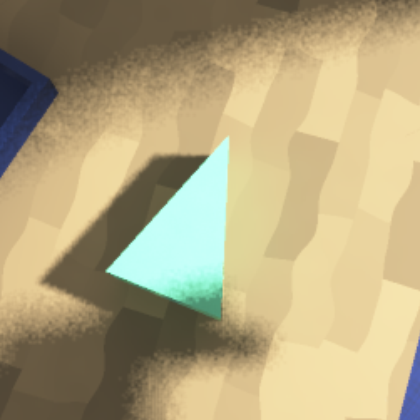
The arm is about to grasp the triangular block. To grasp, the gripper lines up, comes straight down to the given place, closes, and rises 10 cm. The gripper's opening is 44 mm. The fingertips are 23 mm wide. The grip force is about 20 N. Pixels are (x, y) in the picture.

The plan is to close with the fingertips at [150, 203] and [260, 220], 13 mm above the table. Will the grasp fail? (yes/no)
no
